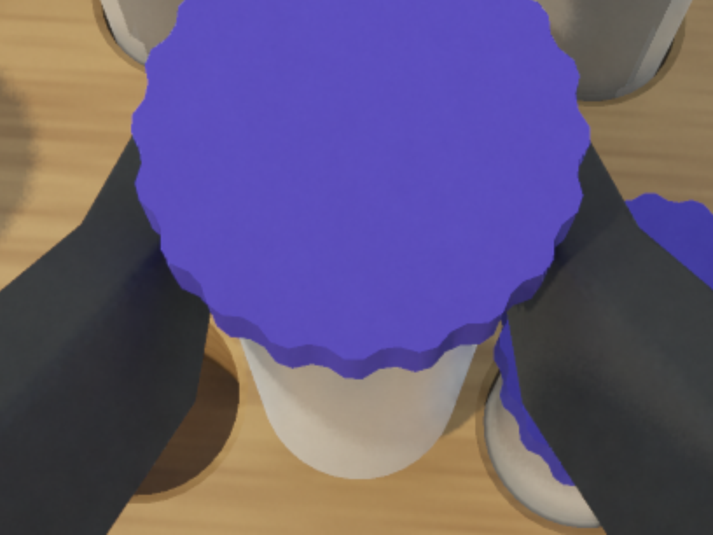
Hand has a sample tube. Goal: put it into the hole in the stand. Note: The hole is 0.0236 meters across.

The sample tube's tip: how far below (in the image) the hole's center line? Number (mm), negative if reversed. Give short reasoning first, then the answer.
Lower end at [358, 378], hole at [141, 393]
Gap along the axis ≈ 10.0 mm
Pushed straight in, it lands at [358, 392]
Its miss has a component of 0.5 px toward the top of the picture
Scale that way ≈ 8.37 px/mm
Offset = 0.5 / 8.37 = 0.1 mm
Answer: -0.1
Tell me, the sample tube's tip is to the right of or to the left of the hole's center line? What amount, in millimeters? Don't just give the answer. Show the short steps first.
Lower end at [358, 378], hole at [141, 393]
Gap along the axis ≈ 10.0 mm
Pushed straight in, it lands at [358, 392]
Its miss has a component of 216.9 px right
Scale that way ≈ 8.25 px/mm
Offset = 216.9 / 8.25 = 26.3 mm
Answer: Right, 26.3 mm
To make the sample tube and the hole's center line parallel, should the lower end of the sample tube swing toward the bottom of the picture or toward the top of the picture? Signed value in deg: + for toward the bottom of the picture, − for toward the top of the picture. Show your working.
Lower end at [358, 378]
50 mm back along its center line: [359, 281]
If it were straight, that would be at [359, 281]
The difference has a component of 0.0 px toward the bottom of the picture
At about 11.46 px/mm, that's 0.0 / 11.46 = 0.0 mm
Its top leans asin(0.0 / 50) = 0° that way
Answer: 0
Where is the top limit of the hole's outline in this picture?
[146, 297]
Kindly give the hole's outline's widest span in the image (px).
200 px
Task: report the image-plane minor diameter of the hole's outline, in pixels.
190 px
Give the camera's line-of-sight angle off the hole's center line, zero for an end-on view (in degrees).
12°
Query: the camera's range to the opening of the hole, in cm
20.0 cm
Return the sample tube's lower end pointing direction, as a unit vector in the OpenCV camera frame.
[0.01, 0.37, 0.93]
